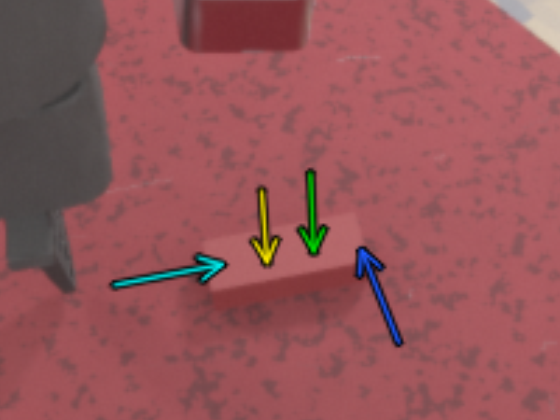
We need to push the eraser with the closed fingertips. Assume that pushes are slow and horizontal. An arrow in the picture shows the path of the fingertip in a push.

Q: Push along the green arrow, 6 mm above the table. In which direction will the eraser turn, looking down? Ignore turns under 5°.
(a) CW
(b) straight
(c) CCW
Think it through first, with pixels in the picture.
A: The push goes from [310, 172] to [313, 251].
In the picture, it goes mostly down.
The center of mass is at [285, 260].
The push's line passes right of the center of mass.
Pushing down, right of the center of mass, turns it clockwise.
Answer: a
